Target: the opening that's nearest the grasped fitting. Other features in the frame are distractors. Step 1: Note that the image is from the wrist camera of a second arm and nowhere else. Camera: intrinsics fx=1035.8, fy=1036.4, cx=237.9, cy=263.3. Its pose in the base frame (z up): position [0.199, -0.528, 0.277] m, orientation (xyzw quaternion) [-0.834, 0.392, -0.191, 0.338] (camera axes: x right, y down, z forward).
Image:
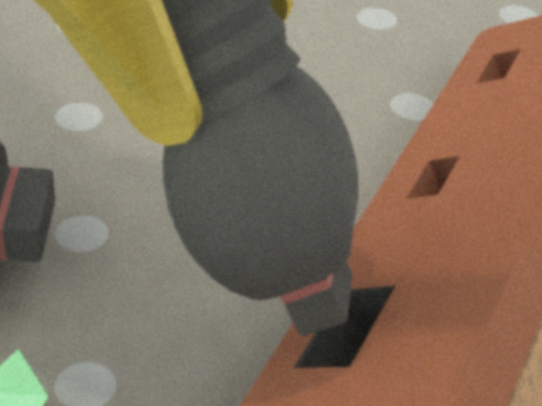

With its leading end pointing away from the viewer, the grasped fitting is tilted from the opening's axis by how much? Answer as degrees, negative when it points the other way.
-8

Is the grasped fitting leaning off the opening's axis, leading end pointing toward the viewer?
yes
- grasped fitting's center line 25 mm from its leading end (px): [275, 195]
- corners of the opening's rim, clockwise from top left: [342, 291], [392, 287], [348, 364], [296, 366]

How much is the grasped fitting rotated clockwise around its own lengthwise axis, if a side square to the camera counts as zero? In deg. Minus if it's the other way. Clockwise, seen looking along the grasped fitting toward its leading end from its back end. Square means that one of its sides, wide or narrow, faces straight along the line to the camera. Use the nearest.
+15
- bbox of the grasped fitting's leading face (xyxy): [302, 277, 352, 337]
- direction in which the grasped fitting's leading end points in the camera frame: [0.43, 0.85, 0.30]

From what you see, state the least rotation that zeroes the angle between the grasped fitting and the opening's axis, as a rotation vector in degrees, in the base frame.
[6, -5, 4]
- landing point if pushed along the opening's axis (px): [341, 332]
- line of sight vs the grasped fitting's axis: 68 degrees

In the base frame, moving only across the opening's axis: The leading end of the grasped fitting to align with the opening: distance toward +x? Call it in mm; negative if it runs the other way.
+2

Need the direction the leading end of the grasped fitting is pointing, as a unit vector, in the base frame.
[0.00, -0.60, -0.80]
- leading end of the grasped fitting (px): [328, 306]
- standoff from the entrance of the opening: 7 mm

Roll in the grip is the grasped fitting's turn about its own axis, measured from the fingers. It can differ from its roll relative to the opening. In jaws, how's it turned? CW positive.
-25°

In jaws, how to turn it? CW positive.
+25°

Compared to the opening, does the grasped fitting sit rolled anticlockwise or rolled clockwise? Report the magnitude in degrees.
anticlockwise, 24 degrees
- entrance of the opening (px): [345, 326]
